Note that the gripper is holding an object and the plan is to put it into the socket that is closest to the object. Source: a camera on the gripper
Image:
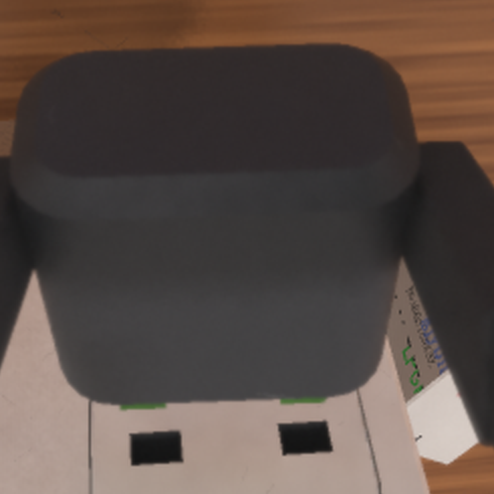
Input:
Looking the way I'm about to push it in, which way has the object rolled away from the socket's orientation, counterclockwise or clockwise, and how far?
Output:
Clockwise, 4°.
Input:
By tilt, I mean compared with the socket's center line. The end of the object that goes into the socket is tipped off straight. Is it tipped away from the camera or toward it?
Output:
away
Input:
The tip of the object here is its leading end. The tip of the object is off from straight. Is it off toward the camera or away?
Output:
away
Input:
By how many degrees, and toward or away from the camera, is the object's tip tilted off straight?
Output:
7 degrees, away from the camera.
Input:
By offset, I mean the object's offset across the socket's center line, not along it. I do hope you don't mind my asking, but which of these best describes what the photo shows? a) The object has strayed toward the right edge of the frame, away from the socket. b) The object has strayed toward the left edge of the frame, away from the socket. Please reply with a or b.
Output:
b
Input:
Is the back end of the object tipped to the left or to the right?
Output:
left
